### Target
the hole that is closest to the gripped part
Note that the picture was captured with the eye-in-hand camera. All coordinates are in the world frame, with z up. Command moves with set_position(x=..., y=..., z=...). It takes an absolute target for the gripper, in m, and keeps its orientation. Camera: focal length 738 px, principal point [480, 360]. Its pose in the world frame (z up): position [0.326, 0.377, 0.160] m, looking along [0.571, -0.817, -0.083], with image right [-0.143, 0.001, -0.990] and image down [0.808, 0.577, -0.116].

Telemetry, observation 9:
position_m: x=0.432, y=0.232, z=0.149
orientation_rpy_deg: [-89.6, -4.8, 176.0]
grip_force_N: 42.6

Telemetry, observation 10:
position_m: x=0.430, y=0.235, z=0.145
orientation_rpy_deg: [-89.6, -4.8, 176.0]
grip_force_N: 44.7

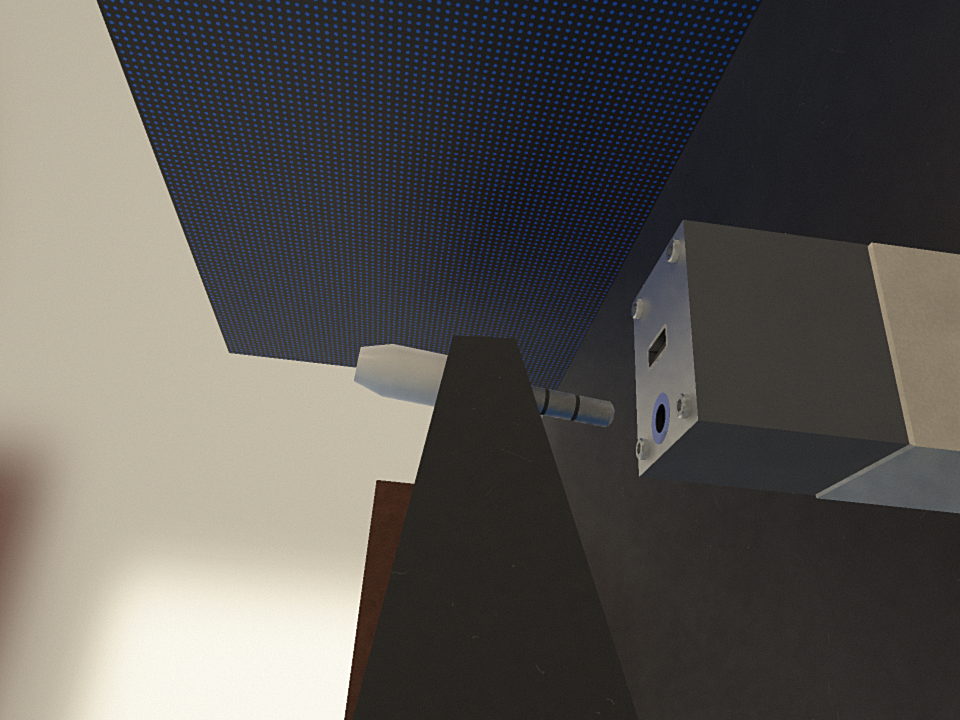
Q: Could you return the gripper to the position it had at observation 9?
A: set_position(x=0.432, y=0.232, z=0.149)
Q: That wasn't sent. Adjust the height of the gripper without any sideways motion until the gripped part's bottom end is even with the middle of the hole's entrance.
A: set_position(x=0.430, y=0.235, z=0.133)
